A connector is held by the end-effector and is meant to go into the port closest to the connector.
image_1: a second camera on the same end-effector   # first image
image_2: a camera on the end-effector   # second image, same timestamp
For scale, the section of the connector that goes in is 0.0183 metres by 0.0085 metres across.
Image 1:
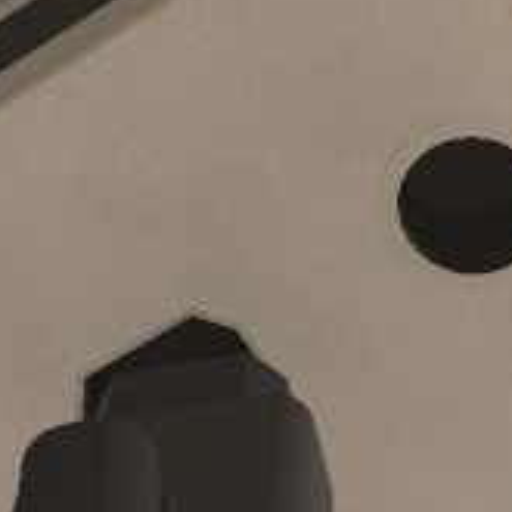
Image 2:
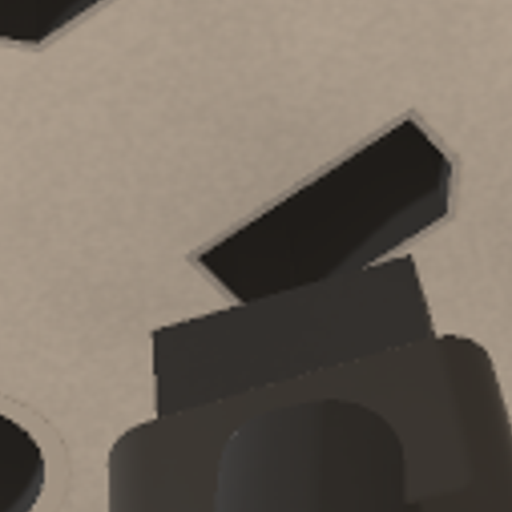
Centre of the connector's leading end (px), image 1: (193, 400)
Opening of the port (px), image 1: (163, 381)
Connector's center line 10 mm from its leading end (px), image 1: (182, 463)
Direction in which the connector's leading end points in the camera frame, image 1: [0.12, -0.29, 0.95]
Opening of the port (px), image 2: (337, 225)
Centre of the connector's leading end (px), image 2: (298, 337)
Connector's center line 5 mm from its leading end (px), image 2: (305, 385)
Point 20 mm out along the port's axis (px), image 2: (376, 425)
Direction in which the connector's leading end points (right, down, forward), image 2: [-0.12, -0.40, 0.91]
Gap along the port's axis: 8 mm
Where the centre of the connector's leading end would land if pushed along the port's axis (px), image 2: (285, 260)
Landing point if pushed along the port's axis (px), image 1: (202, 359)

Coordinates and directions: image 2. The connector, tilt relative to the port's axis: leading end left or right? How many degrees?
0°

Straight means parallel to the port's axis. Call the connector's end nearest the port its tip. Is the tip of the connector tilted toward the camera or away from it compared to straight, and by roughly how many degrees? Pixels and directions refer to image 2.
Away from the camera, 3°

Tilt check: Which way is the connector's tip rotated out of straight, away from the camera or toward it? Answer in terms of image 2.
The tip is rotated 3° away from the camera.

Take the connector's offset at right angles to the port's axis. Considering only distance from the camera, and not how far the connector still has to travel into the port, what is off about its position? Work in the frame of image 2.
It is too far from the camera

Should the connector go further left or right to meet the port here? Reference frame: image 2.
right

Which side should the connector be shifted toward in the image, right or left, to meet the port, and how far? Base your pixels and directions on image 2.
Right, 4 mm

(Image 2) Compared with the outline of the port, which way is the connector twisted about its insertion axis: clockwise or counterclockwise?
It's twisted clockwise.

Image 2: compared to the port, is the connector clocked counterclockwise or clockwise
clockwise
